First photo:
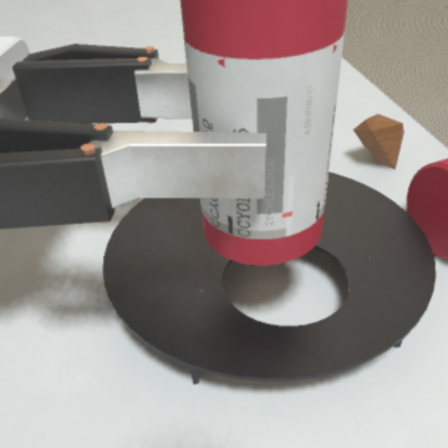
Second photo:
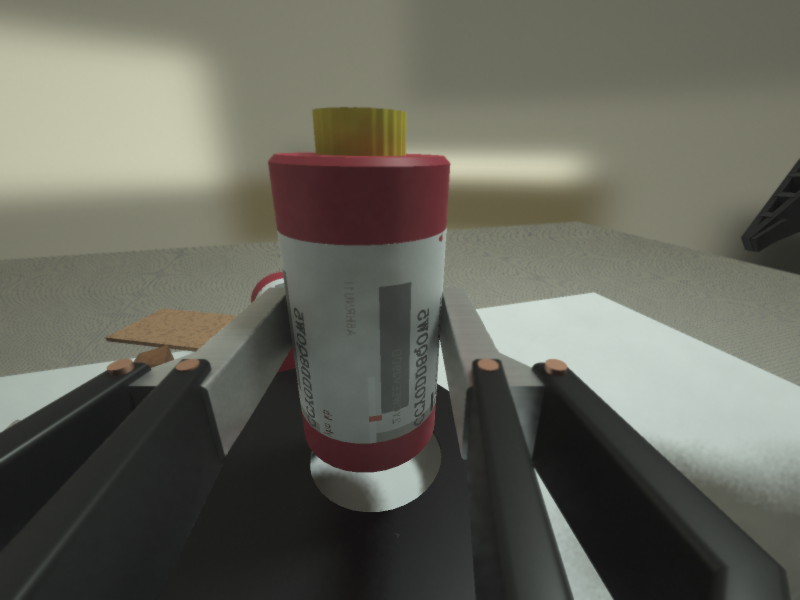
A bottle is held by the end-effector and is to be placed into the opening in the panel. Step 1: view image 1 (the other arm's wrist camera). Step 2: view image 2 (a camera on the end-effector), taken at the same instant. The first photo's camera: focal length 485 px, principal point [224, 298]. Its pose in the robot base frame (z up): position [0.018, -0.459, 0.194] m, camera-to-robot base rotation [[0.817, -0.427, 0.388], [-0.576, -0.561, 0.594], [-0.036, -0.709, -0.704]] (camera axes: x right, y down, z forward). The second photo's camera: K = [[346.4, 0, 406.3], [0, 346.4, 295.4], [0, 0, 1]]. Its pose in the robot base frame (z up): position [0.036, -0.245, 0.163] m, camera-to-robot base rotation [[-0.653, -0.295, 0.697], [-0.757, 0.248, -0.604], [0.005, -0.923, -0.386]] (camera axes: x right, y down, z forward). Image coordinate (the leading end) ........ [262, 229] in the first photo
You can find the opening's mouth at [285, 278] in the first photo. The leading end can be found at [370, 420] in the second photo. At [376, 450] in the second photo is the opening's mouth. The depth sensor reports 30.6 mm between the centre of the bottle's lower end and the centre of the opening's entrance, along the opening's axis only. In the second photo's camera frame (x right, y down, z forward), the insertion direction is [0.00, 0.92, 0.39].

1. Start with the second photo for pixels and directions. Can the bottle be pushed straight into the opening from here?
Not yet. Move the bottle 12.5 mm to the far side. Then slide it straight in.
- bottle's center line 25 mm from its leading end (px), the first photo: [262, 184]
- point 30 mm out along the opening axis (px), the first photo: [288, 232]
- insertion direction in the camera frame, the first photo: [0.04, 0.71, 0.70]
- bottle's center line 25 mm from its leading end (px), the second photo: [369, 374]
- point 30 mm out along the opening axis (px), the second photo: [374, 402]
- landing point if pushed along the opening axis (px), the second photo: [373, 471]
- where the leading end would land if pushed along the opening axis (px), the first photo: [261, 276]
